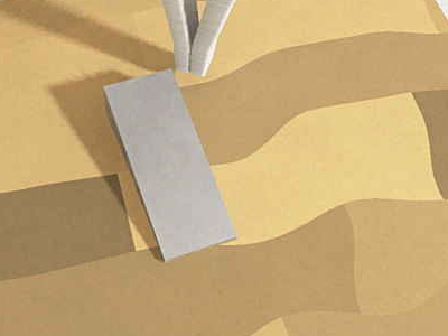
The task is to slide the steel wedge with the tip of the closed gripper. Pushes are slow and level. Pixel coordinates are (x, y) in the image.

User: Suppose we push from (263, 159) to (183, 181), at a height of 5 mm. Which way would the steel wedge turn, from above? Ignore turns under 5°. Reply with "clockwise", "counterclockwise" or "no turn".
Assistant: clockwise
